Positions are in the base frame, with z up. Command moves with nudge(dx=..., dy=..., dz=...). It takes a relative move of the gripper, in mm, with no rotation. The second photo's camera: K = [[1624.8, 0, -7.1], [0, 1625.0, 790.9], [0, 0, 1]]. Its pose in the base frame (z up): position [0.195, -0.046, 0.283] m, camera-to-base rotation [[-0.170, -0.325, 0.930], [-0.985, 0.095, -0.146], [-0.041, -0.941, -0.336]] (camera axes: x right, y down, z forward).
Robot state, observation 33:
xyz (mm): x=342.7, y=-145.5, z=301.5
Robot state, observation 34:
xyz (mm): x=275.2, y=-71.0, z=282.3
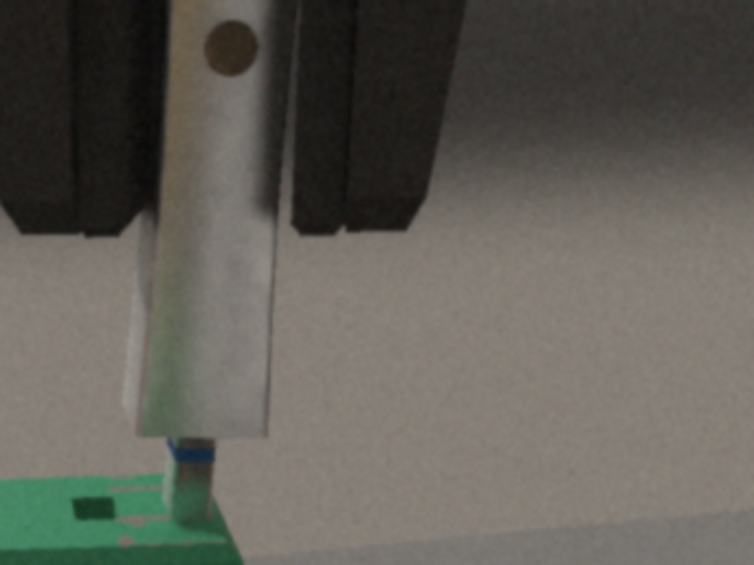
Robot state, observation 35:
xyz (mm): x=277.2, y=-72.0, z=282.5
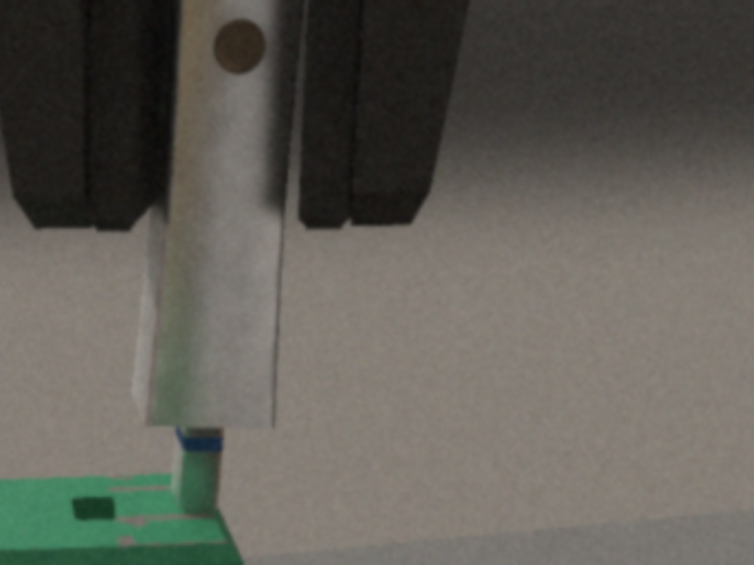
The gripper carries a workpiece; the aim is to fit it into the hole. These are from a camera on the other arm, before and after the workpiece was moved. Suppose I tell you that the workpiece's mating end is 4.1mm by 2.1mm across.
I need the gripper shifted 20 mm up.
nudge(dx=0.0, dy=0.0, dz=20.0)
